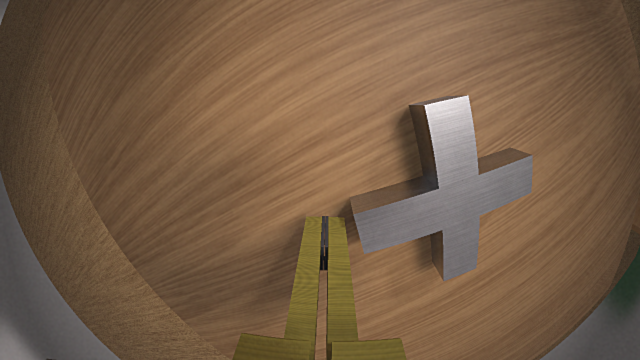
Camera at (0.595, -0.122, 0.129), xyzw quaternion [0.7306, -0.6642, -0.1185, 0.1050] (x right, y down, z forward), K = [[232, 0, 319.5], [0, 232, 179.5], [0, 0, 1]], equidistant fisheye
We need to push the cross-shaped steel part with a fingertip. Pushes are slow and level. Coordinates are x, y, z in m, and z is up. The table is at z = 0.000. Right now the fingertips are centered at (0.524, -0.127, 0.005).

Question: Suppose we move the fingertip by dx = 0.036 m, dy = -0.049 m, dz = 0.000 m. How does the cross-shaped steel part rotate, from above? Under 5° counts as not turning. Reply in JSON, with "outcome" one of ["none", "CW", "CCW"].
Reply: {"outcome": "CW"}

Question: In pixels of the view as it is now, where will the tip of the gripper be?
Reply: (413, 178)

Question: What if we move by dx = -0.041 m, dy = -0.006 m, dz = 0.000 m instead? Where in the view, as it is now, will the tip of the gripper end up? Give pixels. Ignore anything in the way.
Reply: (327, 277)

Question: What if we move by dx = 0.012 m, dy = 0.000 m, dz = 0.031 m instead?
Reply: (326, 237)

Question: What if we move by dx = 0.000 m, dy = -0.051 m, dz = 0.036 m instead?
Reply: (423, 266)

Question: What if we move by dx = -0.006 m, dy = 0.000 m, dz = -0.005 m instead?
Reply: (324, 231)
